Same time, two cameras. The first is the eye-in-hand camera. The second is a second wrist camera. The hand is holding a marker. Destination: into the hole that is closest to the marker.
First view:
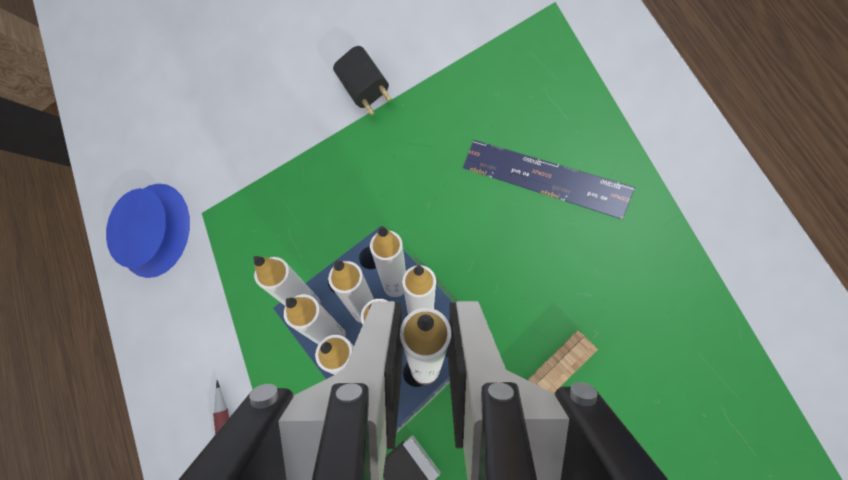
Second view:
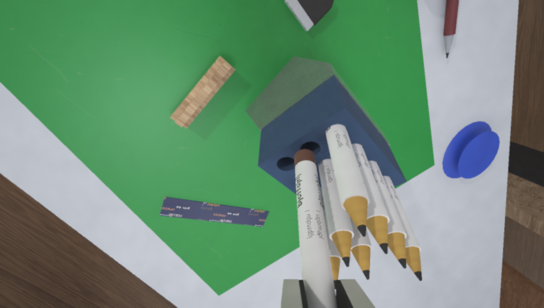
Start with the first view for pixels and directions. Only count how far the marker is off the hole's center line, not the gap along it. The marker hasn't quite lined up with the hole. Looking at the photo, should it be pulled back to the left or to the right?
It should be pulled back to the left.
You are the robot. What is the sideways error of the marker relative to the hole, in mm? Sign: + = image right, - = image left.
+4 mm
